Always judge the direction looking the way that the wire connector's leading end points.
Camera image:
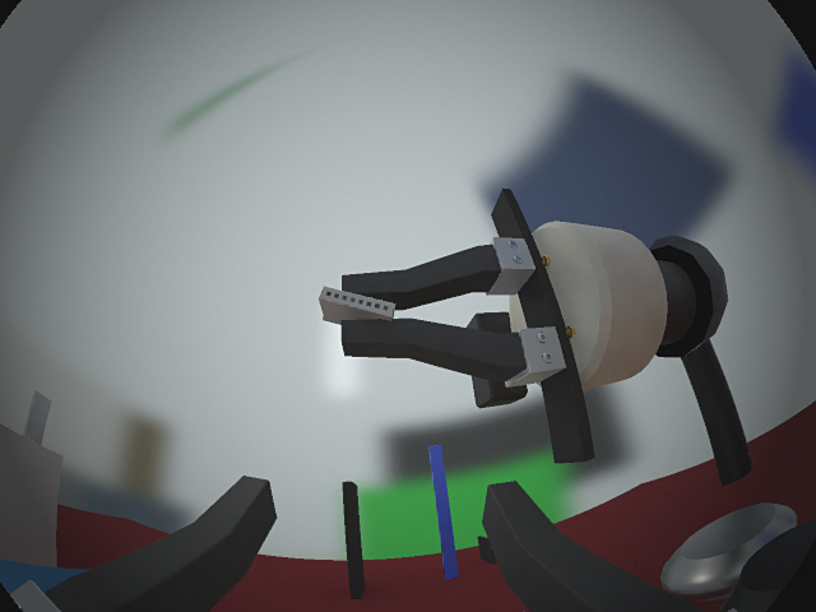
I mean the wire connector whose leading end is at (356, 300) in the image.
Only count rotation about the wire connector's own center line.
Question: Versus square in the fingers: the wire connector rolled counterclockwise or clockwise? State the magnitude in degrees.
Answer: 18° counterclockwise
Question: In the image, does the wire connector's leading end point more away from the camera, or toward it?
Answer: Toward
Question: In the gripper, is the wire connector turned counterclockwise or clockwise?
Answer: Counterclockwise
